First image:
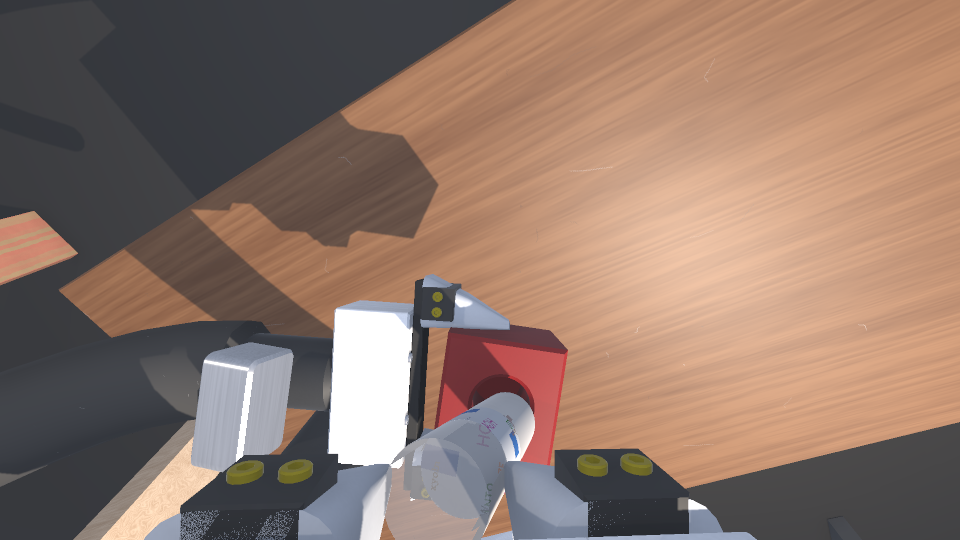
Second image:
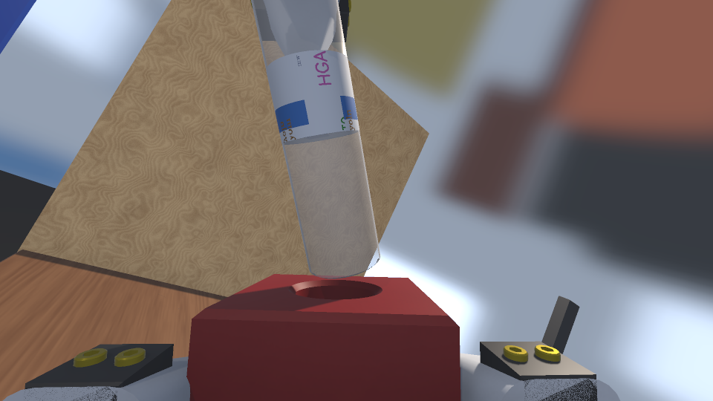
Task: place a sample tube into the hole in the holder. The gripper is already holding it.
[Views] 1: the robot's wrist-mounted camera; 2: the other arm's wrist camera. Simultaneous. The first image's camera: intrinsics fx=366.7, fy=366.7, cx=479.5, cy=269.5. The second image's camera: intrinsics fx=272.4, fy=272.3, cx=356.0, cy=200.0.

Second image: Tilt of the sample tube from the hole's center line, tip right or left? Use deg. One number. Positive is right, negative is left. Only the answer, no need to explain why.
12
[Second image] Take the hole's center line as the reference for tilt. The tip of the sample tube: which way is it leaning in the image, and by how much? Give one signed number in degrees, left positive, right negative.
-12°
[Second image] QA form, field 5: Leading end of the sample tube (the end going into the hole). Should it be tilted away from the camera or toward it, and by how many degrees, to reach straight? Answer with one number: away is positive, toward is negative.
-16°
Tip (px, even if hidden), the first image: [506, 421]
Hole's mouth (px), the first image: [501, 407]
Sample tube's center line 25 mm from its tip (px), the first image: [495, 433]
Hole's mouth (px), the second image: [336, 287]
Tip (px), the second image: [345, 263]
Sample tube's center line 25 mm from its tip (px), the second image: [332, 198]
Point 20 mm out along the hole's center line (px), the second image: [337, 232]
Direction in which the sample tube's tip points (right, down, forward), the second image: [0.17, 0.97, 0.17]
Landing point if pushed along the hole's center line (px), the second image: [344, 286]
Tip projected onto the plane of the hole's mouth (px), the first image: [505, 413]
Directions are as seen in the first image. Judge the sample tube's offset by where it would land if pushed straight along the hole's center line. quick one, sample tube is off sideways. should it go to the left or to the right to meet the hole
to the left
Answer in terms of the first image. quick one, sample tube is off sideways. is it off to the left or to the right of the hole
to the right
